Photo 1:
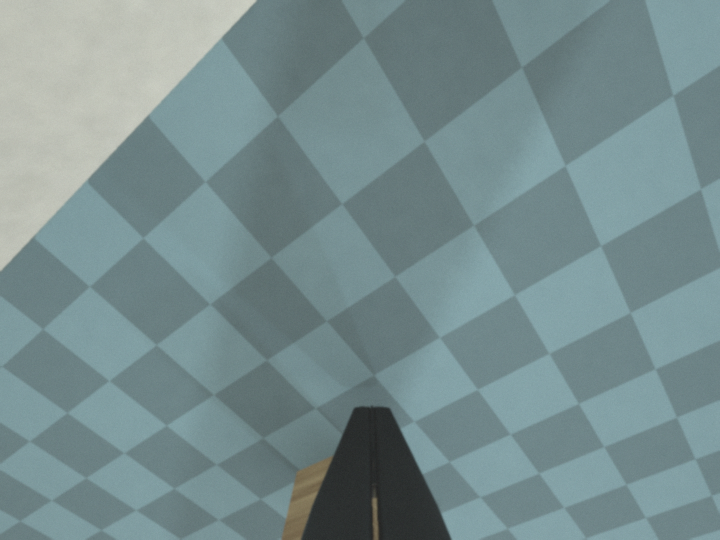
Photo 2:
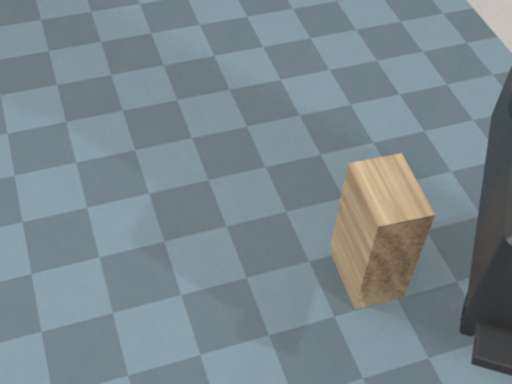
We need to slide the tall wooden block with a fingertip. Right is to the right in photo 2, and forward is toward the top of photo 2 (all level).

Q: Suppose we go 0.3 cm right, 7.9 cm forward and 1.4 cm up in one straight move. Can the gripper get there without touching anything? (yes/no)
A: yes
